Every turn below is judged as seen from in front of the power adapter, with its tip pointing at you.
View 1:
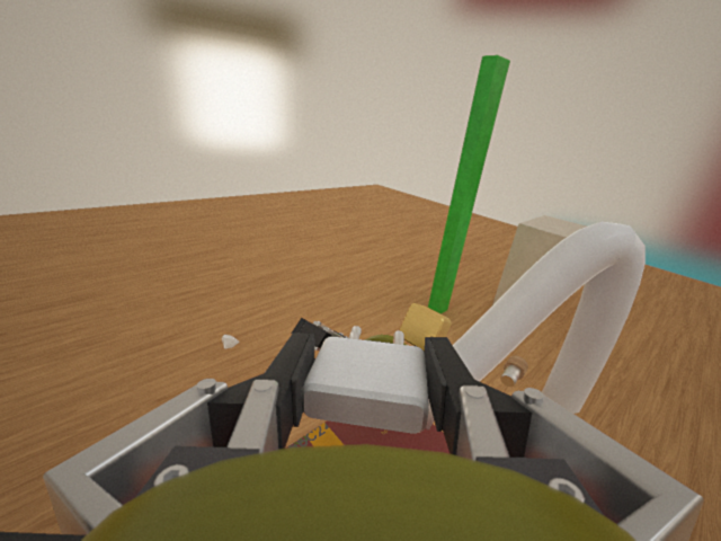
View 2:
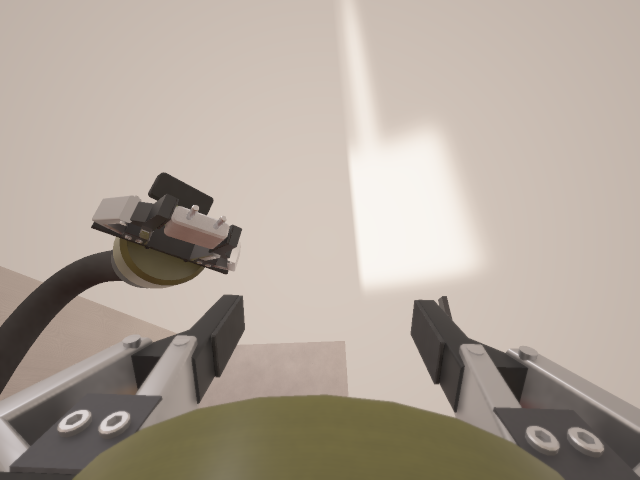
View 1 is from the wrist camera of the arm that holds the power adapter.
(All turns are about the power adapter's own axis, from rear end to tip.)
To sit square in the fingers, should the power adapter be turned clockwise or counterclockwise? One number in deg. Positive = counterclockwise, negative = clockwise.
-2
